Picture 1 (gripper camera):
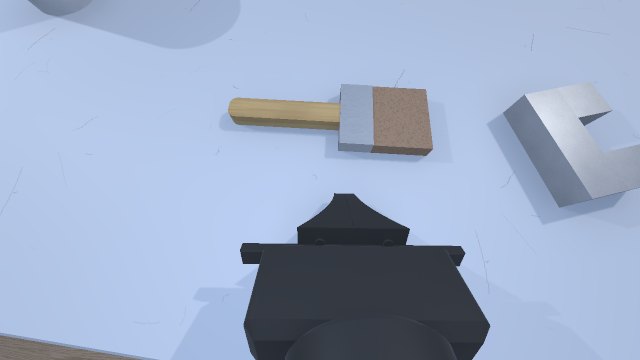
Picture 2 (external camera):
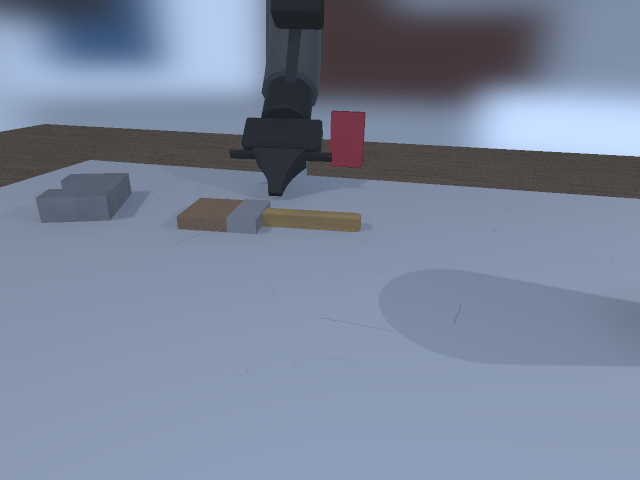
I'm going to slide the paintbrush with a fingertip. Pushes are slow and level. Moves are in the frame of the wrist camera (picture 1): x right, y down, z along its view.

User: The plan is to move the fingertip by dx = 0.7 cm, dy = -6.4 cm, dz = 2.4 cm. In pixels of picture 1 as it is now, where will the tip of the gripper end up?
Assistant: (348, 116)

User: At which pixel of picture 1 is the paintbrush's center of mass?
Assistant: (349, 117)

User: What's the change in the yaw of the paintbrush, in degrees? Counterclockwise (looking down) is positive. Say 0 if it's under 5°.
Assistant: 0

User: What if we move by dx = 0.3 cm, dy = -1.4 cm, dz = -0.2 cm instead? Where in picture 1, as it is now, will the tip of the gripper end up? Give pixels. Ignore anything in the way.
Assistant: (348, 177)
